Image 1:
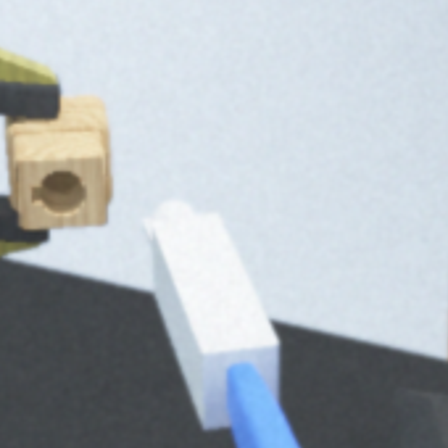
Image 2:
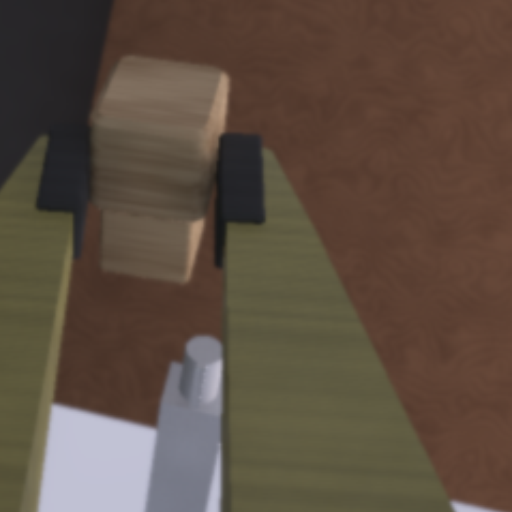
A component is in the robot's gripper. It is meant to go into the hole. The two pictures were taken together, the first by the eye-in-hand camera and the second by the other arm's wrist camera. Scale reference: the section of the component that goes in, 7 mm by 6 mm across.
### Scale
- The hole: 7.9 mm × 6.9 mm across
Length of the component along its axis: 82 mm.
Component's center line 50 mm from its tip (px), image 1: [254, 421]
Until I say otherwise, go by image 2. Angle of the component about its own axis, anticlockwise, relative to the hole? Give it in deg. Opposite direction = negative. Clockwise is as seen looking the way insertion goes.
1
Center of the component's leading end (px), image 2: [205, 349]
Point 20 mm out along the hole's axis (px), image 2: [145, 358]
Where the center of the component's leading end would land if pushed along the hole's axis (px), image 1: [153, 144]
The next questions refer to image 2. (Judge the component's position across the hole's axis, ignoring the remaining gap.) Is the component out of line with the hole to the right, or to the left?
right
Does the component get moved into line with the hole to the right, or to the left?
left
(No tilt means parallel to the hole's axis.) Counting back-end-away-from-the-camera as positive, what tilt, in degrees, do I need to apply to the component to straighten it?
-5 degrees
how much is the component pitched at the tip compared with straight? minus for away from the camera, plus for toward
+5°
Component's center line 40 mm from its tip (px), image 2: [177, 503]
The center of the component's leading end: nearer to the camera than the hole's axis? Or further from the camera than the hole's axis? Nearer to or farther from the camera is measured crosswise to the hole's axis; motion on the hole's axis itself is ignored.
Further
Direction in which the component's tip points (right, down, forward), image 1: [-0.19, -0.61, 0.77]
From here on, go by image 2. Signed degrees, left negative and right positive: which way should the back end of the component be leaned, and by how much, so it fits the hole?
+3°
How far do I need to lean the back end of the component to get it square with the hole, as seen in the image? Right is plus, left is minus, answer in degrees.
3°
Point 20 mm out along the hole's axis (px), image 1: [67, 246]
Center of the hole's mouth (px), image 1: [62, 193]
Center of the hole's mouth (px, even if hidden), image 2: [152, 246]
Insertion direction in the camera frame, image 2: [0.01, -0.82, -0.57]
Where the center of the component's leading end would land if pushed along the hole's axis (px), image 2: [220, 193]
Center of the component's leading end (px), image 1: [172, 221]
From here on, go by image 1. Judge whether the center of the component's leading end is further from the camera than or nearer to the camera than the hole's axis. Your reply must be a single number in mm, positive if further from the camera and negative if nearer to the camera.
-5.3
